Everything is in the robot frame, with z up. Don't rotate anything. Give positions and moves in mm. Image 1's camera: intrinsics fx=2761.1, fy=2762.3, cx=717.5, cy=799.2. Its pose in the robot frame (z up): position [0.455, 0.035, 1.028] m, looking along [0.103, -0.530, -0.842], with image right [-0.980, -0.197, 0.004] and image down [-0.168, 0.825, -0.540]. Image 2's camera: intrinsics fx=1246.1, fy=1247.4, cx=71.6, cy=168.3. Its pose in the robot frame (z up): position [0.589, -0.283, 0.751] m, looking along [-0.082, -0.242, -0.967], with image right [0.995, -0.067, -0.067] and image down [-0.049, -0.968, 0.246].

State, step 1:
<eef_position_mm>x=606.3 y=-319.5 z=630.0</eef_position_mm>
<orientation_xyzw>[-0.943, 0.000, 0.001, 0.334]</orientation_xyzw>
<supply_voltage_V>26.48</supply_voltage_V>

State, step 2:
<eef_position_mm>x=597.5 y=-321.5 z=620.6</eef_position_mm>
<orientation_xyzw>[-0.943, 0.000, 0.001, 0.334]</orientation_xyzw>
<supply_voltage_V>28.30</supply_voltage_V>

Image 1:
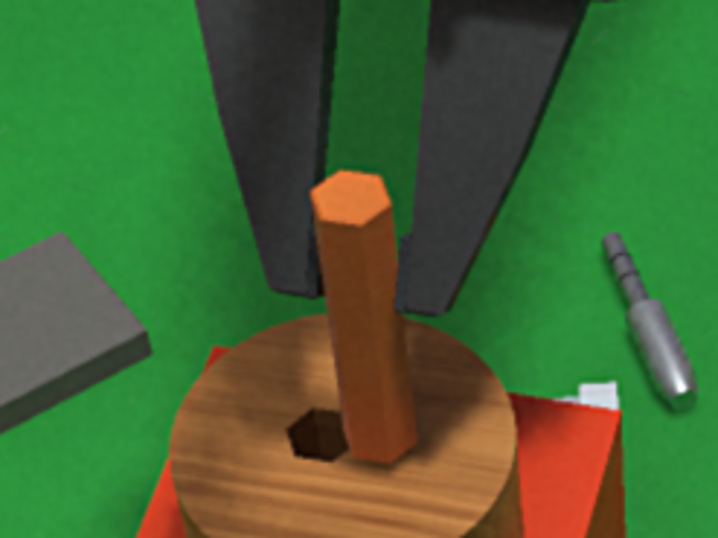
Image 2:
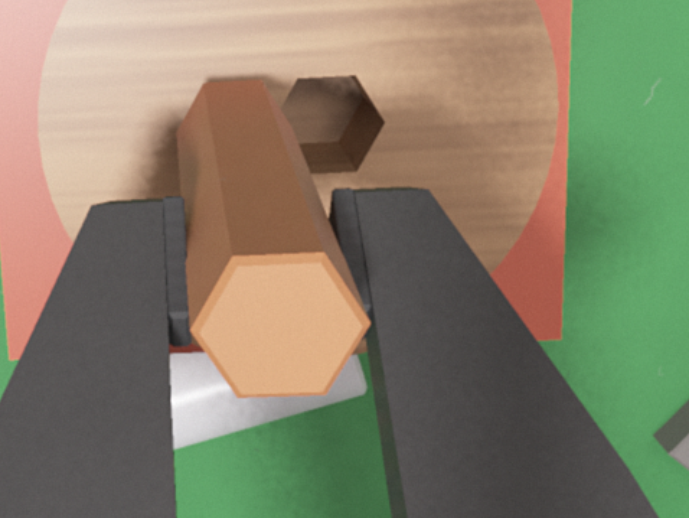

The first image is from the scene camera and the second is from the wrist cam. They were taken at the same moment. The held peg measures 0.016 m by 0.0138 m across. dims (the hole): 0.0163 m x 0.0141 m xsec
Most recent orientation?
[-0.943, 0.000, 0.001, 0.334]
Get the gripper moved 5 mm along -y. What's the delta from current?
x=0.0 y=-5.0 z=0.0
